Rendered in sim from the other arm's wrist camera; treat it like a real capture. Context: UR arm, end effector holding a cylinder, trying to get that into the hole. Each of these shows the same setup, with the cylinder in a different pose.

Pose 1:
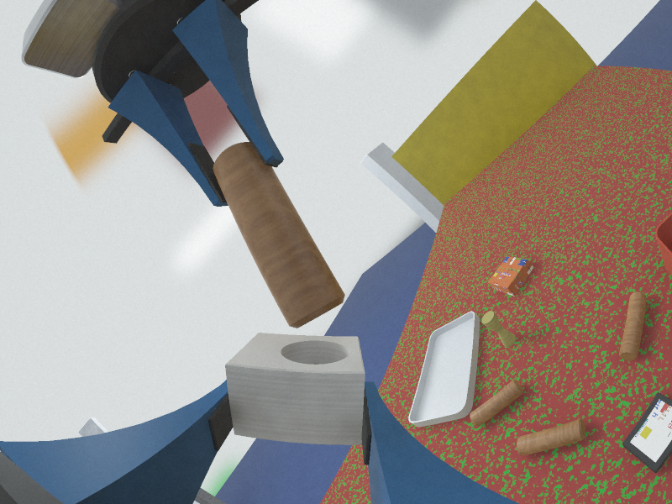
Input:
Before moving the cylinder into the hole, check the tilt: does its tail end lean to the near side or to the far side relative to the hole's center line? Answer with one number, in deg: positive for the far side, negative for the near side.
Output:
14

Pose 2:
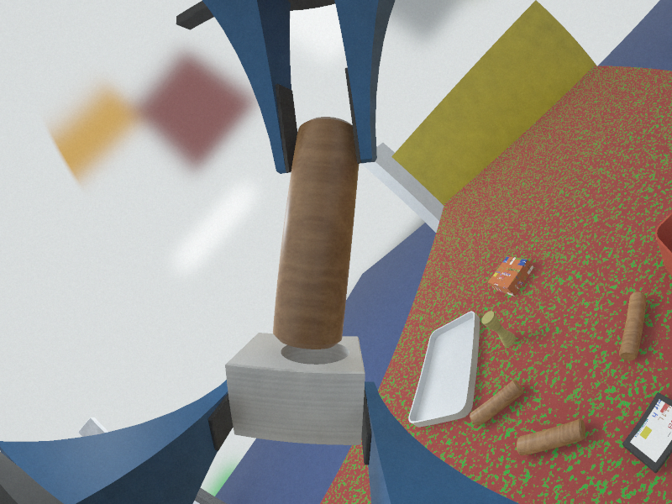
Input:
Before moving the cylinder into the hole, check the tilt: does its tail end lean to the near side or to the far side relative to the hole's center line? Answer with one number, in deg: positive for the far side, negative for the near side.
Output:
4

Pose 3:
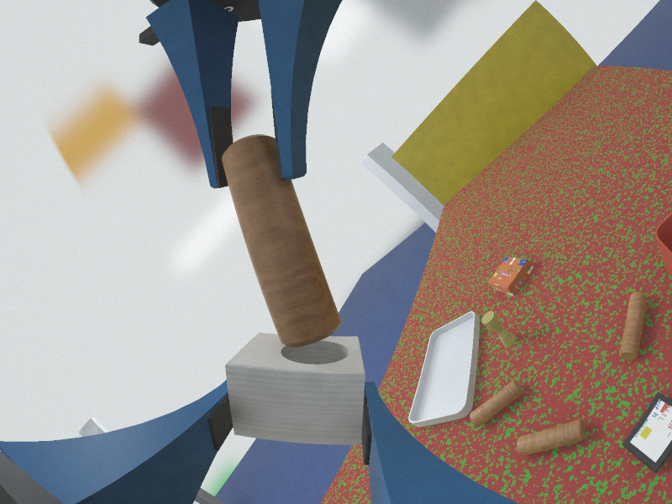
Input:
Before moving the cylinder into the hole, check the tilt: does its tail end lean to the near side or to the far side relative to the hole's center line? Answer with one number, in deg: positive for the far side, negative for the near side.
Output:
3

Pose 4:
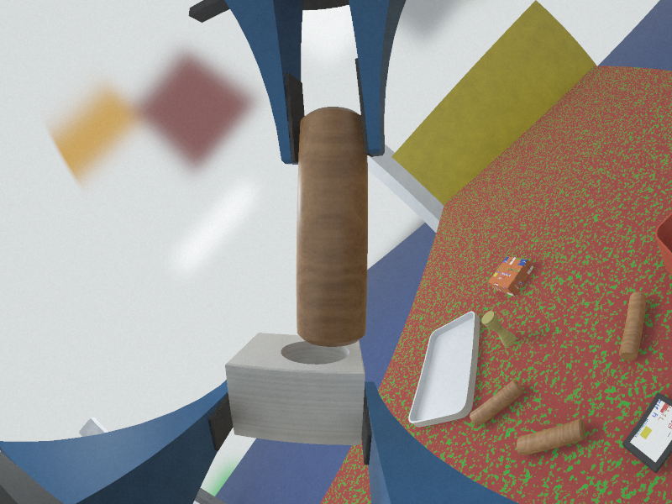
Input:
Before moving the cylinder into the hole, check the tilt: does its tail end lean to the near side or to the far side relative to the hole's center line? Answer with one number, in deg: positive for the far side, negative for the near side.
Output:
-1

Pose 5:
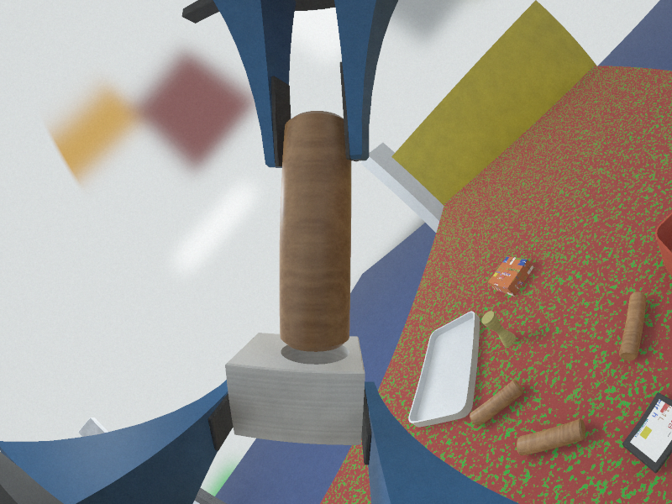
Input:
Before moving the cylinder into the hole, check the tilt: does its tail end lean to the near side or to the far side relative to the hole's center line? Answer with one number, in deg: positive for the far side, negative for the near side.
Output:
0

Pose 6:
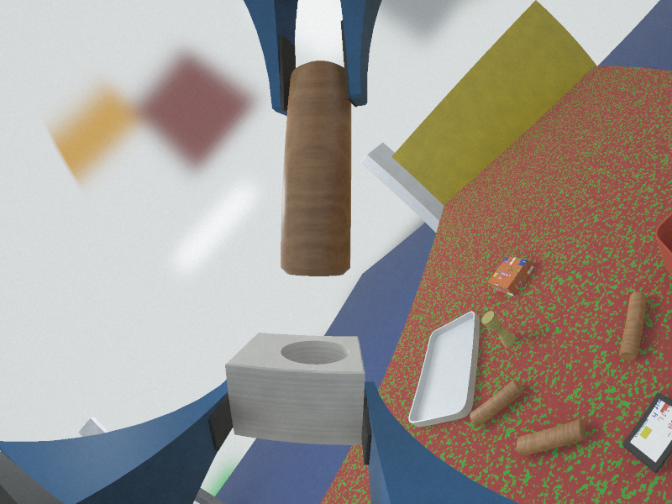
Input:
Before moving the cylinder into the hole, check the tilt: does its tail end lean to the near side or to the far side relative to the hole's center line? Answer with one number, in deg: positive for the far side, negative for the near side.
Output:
0

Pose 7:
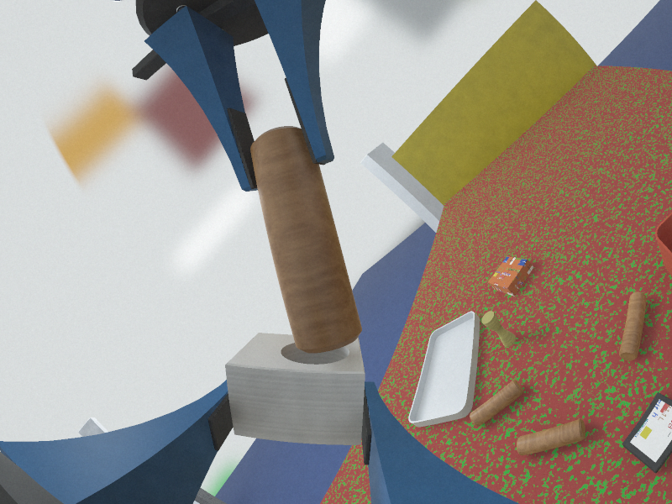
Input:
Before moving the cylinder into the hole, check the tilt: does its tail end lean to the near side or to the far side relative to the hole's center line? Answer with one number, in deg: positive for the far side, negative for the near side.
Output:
5

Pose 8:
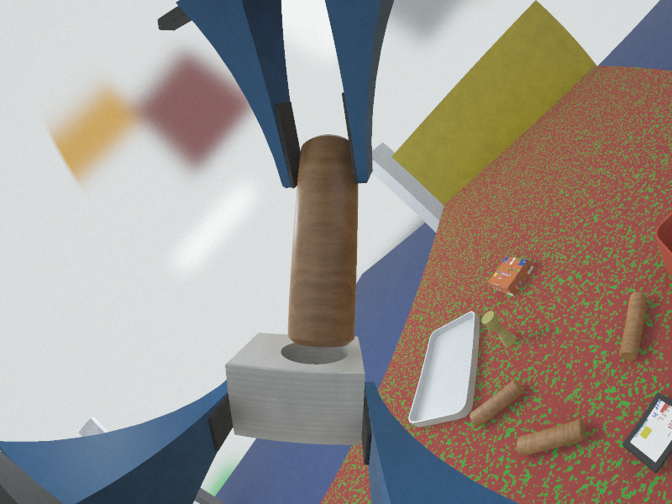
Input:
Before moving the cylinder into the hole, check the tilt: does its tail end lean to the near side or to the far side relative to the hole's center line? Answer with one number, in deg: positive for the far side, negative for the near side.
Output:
11
